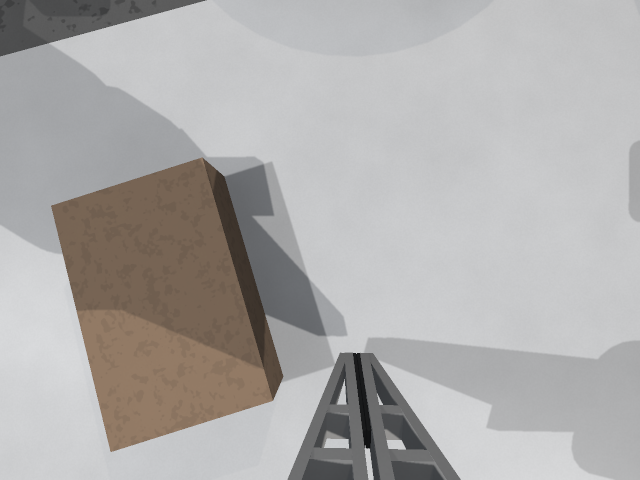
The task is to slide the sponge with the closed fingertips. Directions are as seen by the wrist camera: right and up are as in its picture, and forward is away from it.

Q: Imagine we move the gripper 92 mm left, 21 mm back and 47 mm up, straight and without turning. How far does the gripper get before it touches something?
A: About 33 mm

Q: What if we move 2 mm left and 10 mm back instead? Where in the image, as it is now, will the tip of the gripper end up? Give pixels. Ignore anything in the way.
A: (354, 370)
